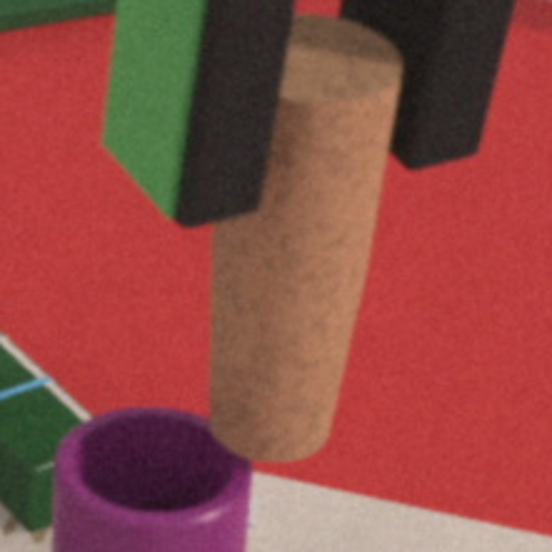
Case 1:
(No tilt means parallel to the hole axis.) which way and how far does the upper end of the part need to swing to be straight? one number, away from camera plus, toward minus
+3°

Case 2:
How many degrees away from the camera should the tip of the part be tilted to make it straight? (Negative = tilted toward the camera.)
-3°

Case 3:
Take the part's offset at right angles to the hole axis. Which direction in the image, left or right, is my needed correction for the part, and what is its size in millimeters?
Left, 10.6 mm

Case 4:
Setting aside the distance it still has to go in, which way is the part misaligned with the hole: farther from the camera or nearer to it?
Farther
